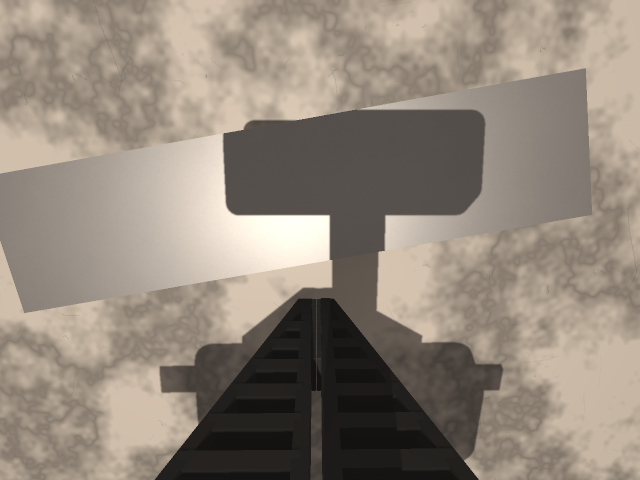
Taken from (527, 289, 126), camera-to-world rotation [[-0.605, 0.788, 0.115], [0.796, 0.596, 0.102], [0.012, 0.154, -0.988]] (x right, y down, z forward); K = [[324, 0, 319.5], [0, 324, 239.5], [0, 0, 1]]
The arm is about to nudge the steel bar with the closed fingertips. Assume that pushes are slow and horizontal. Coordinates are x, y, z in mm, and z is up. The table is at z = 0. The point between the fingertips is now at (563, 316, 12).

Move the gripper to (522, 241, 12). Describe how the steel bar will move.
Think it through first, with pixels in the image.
The push goes from (316, 314) to (211, 89).
In the image, it goes mostly up.
The center of mass is at (294, 195).
The push's line passes left of the center of mass.
Pushing up, left of the center of mass, turns it clockwise.
Answer: It slides, and turns clockwise by about 30° (seen from above).
